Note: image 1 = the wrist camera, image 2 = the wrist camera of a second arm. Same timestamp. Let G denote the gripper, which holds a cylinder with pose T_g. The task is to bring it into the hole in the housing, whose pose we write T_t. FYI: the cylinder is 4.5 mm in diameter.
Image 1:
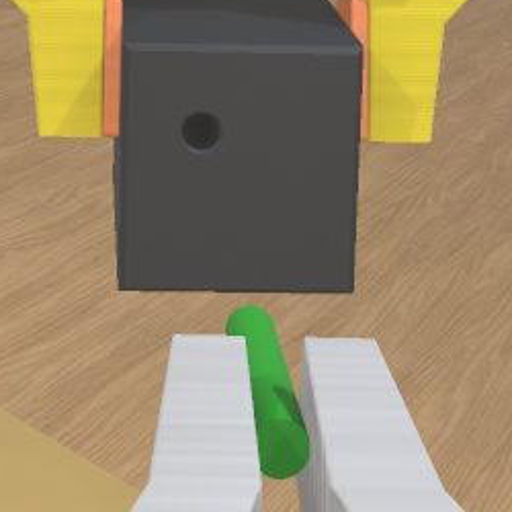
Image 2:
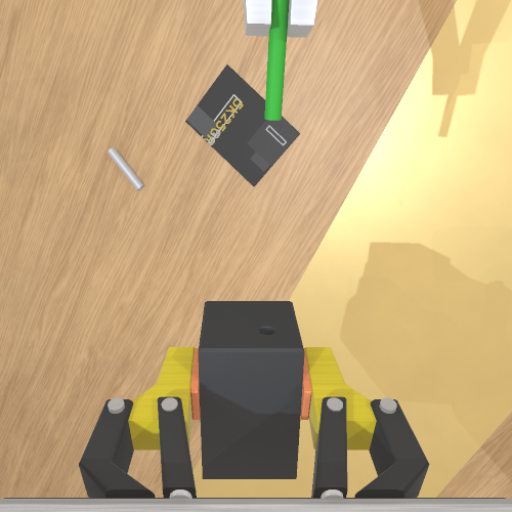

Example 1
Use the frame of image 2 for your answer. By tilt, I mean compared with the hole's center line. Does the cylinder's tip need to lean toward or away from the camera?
It needs to lean toward the camera.
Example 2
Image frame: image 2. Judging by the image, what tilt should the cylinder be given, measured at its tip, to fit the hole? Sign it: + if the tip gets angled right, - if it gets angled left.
2°
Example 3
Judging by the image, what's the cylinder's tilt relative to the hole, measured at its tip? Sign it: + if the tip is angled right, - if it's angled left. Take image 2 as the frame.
-2°
